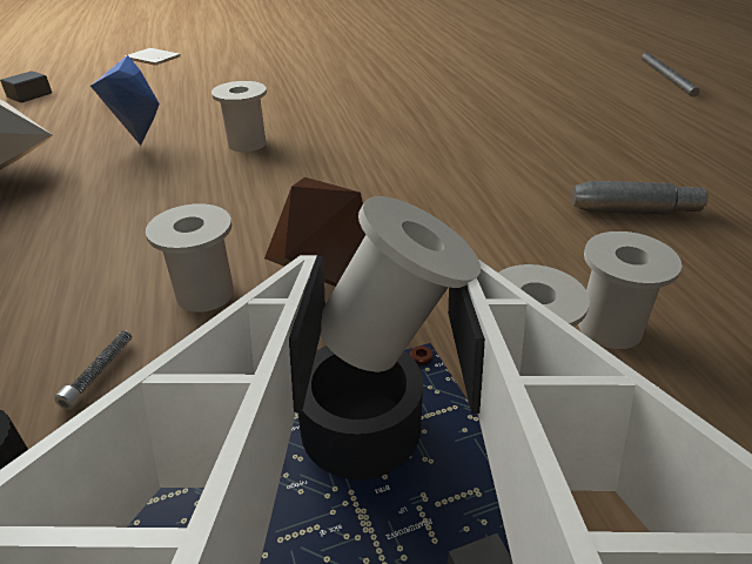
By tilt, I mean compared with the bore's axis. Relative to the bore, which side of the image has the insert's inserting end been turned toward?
Left
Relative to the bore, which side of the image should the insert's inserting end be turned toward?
Right
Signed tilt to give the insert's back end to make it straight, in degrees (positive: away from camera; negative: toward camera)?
-4.3°
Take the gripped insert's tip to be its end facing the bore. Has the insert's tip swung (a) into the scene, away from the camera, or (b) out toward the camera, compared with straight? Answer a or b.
b
